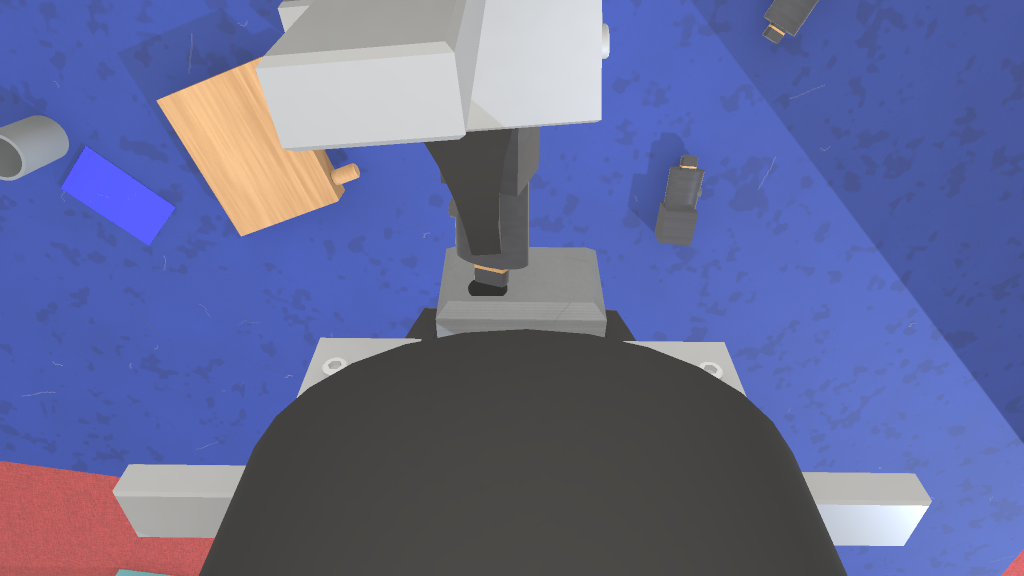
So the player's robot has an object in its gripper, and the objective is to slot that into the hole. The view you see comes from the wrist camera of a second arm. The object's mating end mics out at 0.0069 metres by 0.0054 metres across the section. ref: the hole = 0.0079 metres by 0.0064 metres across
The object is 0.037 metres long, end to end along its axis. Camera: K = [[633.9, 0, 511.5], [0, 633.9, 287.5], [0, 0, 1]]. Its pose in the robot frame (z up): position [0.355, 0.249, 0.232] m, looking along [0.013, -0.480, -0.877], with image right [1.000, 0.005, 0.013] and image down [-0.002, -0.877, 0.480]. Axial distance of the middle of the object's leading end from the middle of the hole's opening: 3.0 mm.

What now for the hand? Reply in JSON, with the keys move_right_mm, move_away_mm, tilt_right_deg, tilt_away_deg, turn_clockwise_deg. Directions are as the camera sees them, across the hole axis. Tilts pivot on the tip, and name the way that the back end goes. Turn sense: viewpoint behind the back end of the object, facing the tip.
{"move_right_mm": -0.9, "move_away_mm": 1.0, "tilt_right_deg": 0, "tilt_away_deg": -2, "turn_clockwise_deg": -20}
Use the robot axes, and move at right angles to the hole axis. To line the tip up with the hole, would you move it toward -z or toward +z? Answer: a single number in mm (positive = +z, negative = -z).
-1.0
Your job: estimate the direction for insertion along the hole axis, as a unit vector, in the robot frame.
[0.00, -0.98, -0.18]
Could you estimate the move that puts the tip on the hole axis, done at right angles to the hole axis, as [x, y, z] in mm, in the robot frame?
[-0.9, 0.2, -1.0]
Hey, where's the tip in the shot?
(492, 279)
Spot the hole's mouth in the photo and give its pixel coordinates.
(487, 288)
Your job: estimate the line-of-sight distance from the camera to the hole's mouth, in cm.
12.5 cm
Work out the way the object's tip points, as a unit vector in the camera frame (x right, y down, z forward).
[-0.01, 0.80, 0.60]
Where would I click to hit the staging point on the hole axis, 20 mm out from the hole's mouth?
(485, 200)
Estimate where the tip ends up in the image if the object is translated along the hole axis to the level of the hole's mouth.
(492, 291)
